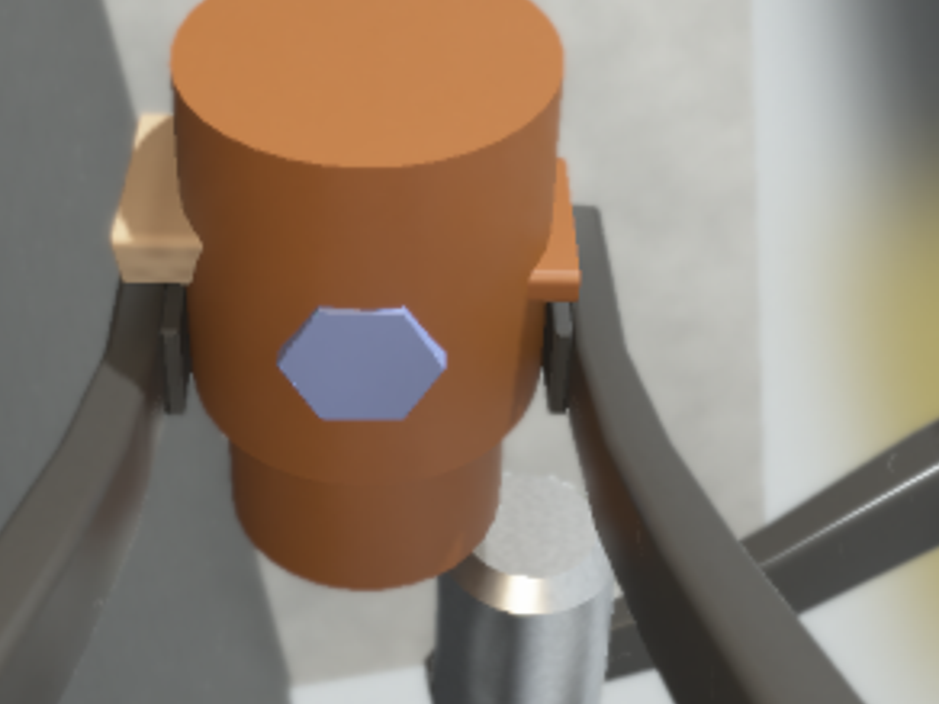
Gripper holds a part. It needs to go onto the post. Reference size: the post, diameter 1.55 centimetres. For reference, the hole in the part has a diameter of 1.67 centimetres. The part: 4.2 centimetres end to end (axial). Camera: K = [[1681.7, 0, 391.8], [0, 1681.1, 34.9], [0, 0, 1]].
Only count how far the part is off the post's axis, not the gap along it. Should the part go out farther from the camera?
Yes

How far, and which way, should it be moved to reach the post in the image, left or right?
13.6 mm right

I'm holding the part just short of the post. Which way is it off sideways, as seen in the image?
Left.
